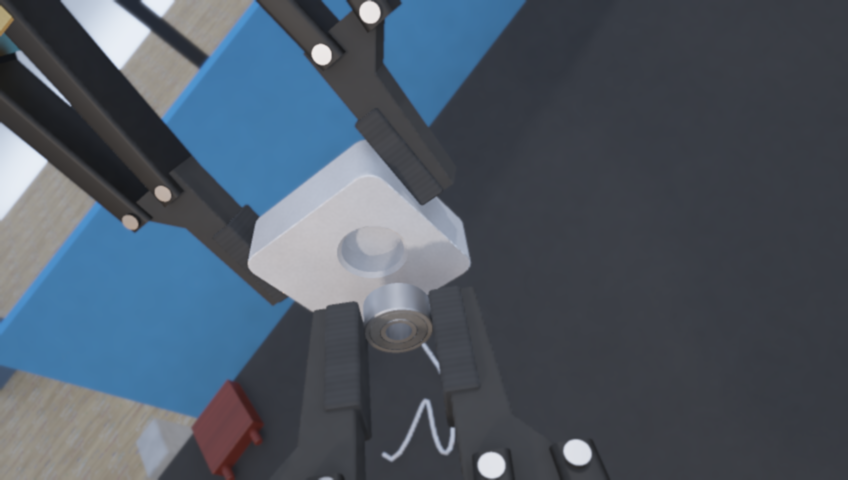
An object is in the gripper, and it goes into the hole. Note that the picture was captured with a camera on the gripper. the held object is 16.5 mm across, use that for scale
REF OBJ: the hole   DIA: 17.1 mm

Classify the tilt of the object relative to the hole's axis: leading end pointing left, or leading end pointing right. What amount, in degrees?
left, 1 degree

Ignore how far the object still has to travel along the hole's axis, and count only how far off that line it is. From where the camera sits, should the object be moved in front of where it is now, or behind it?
behind

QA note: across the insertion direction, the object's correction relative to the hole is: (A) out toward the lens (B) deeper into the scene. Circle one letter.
B

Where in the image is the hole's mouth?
[372, 253]

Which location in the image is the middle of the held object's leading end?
[396, 306]

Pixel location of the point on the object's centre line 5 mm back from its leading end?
[397, 321]

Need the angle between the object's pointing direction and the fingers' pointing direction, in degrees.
0 degrees

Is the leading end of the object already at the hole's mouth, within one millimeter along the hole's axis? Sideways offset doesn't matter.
no

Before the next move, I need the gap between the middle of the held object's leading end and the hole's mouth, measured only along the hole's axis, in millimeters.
20.2 mm

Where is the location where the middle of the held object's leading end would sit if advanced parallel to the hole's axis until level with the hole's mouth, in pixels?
[392, 250]
